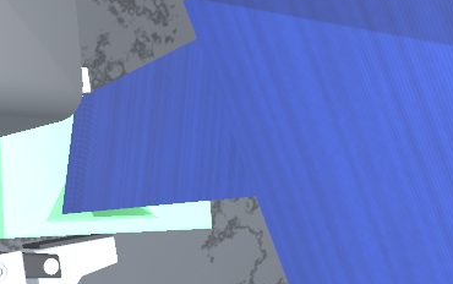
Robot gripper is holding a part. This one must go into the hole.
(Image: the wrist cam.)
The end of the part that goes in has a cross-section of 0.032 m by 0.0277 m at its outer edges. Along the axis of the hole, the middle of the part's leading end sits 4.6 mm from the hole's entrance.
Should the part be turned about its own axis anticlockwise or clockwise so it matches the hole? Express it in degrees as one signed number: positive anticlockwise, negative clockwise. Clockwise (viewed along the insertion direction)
-19
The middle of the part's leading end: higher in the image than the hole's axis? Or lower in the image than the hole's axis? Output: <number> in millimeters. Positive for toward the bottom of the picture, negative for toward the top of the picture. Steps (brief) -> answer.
Tip at (98,162), hole at (102,183)
Gap along the axis ≈ 4.6 mm
Pushed straight in, it lands at (91,164)
Its miss has a component of 20.7 px toward the top of the picture
Scale that way ≈ 3.51 px/mm
Offset = 20.7 / 3.51 = 5.9 mm
Answer: -5.9
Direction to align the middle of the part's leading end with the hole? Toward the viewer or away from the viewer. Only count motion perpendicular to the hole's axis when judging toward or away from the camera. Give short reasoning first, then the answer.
Tip at (98,162), hole at (102,183)
Gap along the axis ≈ 4.6 mm
Pushed straight in, it lands at (91,164)
Its miss has a component of 7.3 px toward the viewer
Scale that way ≈ 3.12 px/mm
Offset = 7.3 / 3.12 = 2.3 mm
Answer: Away
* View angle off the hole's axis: 28°
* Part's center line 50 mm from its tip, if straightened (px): (214,132)
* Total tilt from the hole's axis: 0°
